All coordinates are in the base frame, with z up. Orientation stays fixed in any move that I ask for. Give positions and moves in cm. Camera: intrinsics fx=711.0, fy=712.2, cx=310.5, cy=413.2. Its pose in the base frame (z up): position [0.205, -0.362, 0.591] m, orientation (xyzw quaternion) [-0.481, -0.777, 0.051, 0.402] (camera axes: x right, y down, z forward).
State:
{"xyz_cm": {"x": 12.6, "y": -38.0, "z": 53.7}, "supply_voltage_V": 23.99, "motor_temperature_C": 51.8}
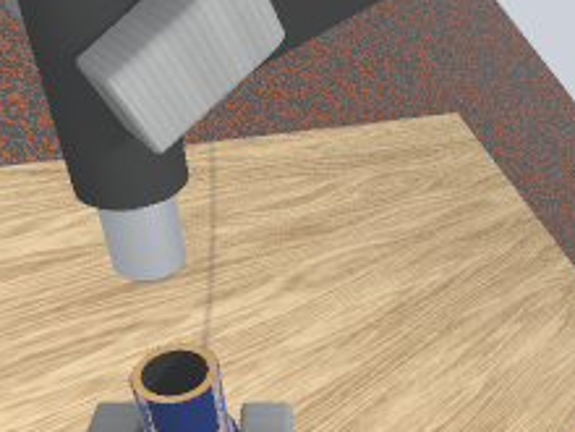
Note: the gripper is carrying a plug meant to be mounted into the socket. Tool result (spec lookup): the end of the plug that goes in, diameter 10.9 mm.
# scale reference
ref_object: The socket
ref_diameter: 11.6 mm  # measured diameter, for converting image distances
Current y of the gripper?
-38.0
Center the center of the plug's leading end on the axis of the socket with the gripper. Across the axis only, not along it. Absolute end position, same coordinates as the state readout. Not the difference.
{"x": 12.6, "y": -38.0, "z": 53.7}
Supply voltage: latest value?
23.99 V
